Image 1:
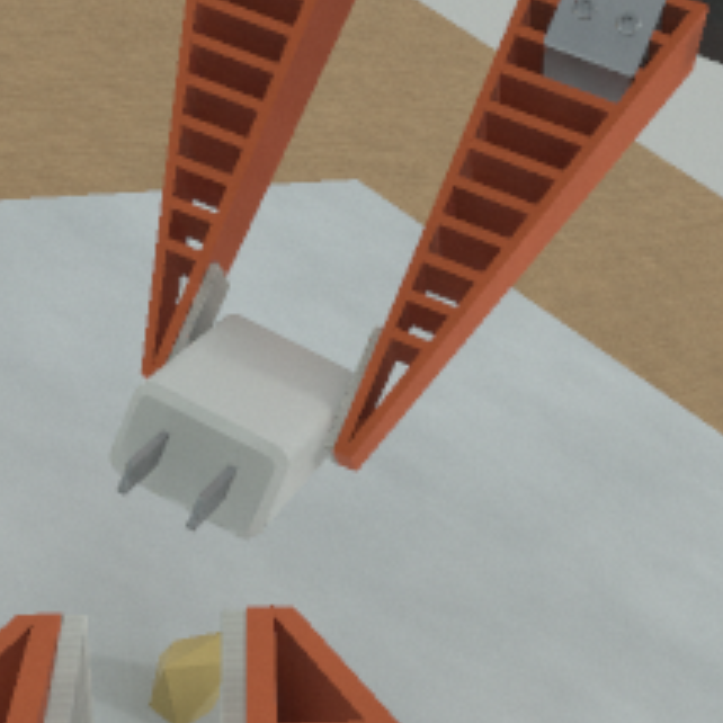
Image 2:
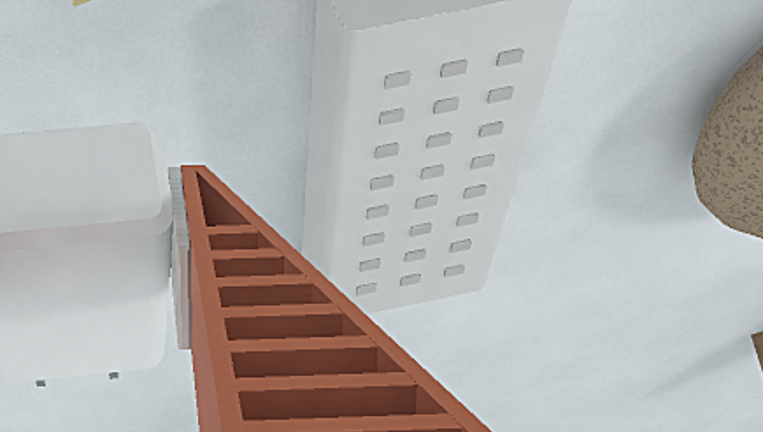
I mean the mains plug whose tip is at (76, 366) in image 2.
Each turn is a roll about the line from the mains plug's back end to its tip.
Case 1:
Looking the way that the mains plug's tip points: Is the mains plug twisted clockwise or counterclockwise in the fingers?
Counterclockwise
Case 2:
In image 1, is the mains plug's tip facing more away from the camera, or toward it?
Toward
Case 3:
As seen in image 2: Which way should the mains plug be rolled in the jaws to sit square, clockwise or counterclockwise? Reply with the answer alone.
Clockwise
